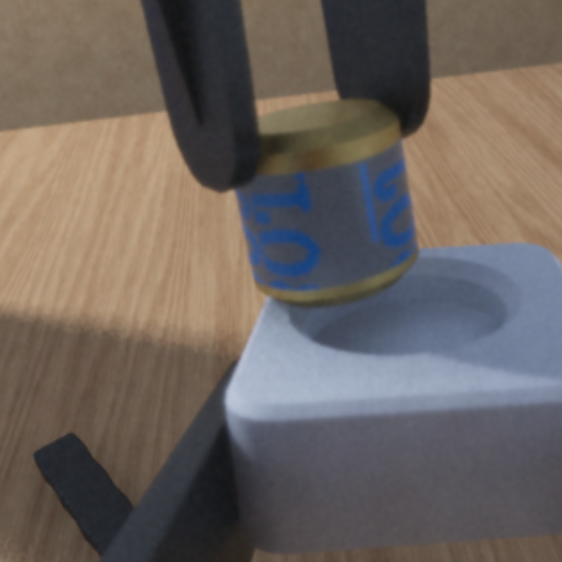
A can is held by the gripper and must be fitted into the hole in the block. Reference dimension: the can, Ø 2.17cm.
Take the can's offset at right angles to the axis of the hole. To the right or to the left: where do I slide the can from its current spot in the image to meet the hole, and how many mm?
To the right, 8.2 mm

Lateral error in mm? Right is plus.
-8.2 mm

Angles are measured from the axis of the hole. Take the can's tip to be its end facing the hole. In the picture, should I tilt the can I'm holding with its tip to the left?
Yes

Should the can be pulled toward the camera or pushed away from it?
pulled

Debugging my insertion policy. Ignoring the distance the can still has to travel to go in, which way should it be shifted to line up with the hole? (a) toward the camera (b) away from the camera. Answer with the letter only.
a

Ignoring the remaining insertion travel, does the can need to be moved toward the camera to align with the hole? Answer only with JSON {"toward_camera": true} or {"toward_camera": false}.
{"toward_camera": true}
